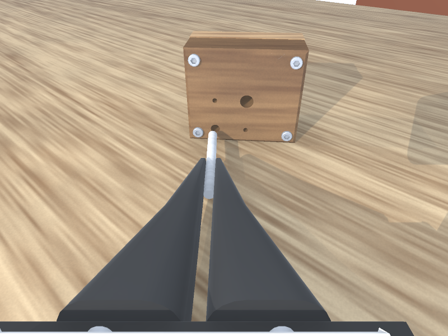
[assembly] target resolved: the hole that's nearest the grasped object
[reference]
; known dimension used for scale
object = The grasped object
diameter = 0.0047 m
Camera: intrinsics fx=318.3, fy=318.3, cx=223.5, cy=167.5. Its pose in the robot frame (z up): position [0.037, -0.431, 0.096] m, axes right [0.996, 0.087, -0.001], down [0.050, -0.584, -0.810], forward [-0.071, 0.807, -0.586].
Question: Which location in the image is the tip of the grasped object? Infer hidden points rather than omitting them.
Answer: (212,134)

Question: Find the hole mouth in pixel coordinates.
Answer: (215,128)

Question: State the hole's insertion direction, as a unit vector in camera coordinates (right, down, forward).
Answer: [0.09, -0.58, 0.81]

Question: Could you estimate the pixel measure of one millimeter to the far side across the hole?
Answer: 1.5

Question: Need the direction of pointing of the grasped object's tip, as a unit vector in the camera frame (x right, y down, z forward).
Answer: [0.00, -0.57, 0.82]

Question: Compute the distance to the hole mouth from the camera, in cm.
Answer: 18.2 cm

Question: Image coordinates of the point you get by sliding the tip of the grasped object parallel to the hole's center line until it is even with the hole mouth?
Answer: (214,128)

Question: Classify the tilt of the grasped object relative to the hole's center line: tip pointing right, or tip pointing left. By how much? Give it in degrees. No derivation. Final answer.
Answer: 5° left

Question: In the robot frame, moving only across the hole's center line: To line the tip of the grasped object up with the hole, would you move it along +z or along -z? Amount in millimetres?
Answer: 0 mm

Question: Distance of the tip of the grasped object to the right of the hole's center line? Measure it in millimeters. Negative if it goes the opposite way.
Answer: -1

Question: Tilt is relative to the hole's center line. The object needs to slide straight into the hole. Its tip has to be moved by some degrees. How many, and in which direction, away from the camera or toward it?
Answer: 2 degrees, toward the camera.

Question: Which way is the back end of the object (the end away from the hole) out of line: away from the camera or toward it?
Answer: Toward it

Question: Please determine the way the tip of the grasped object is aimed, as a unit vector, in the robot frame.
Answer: [-0.09, 1.00, -0.02]

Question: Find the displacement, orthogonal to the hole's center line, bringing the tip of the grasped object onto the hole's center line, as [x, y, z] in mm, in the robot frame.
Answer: [0.7, 0.0, 0.0]

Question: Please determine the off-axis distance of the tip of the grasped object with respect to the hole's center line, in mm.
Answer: 1
